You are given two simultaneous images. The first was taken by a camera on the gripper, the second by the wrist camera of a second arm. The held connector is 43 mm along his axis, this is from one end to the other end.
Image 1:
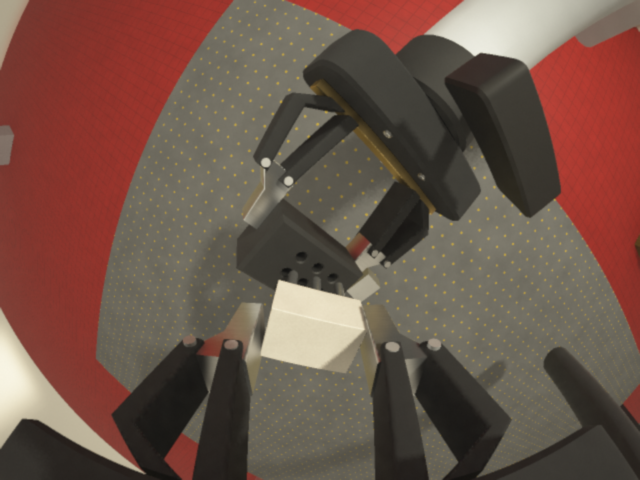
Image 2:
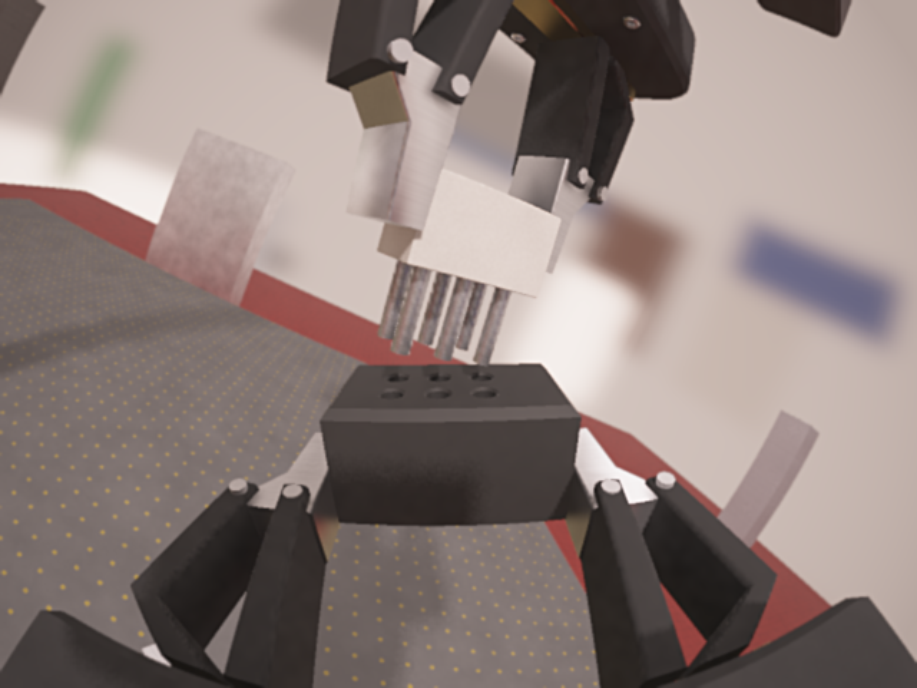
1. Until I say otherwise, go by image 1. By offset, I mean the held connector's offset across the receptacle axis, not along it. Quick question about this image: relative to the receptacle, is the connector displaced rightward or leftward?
It's displaced leftward.
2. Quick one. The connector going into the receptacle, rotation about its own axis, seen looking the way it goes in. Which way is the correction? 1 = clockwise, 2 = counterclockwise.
1
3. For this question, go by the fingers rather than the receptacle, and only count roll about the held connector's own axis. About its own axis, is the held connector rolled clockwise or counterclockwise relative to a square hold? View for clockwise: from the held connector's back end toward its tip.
clockwise
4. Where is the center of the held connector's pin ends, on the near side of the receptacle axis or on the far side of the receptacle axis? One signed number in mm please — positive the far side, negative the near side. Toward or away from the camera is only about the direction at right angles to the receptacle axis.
+2.4
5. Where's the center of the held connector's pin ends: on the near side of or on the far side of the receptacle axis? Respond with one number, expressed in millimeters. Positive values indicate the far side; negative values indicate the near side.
+2.4
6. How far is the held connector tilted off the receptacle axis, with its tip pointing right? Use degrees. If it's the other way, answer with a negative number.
+10
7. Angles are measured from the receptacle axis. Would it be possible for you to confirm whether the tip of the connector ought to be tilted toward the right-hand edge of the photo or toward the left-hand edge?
It ought to be tilted toward the left-hand edge.
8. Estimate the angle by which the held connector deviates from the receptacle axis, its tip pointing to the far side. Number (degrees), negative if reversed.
+13
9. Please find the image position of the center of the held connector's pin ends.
(312, 290)
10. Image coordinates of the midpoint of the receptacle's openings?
(310, 275)
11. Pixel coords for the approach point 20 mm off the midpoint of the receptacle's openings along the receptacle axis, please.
(319, 299)
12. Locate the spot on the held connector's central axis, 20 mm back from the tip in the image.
(312, 311)
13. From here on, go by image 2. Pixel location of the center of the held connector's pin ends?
(433, 349)
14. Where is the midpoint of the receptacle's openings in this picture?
(438, 384)
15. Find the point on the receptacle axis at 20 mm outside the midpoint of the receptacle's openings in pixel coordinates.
(437, 311)
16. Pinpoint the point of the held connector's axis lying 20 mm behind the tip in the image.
(453, 278)
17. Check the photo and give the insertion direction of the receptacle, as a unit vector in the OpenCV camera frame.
[0.01, 0.96, 0.26]
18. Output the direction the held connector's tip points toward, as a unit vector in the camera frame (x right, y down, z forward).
[-0.28, 0.94, 0.21]
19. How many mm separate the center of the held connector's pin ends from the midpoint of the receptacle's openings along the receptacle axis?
9.2 mm
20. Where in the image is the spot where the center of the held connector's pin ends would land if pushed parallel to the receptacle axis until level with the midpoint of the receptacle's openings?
(434, 381)
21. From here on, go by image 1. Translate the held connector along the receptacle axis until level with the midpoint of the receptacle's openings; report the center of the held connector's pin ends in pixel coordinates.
(309, 280)
